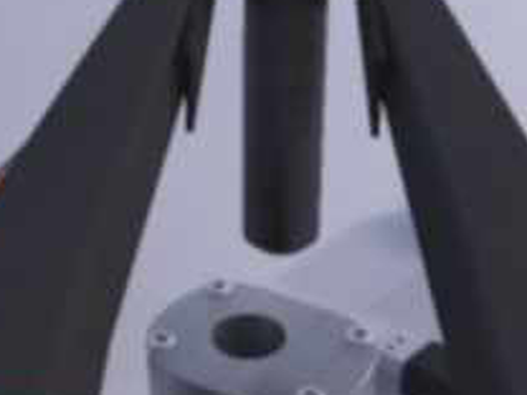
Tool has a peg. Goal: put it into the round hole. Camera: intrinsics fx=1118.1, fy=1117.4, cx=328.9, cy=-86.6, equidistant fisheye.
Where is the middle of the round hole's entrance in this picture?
[248, 336]
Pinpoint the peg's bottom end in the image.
[280, 241]
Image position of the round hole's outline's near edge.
[248, 360]
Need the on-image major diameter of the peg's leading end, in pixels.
54
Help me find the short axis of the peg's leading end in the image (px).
30
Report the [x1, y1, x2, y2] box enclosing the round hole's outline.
[210, 313, 286, 359]
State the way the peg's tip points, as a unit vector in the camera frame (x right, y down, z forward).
[-0.04, 0.95, 0.30]
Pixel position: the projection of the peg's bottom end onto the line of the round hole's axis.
[248, 248]
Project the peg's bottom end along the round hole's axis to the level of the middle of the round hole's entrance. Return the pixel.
[278, 328]
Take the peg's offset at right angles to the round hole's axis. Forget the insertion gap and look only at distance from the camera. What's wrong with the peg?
Too far from the camera.
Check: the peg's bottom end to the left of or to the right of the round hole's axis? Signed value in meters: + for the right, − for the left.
+0.005
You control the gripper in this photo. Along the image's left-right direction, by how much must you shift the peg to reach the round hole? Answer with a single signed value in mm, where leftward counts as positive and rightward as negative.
+5 mm
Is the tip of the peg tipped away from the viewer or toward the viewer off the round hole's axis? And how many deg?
0°
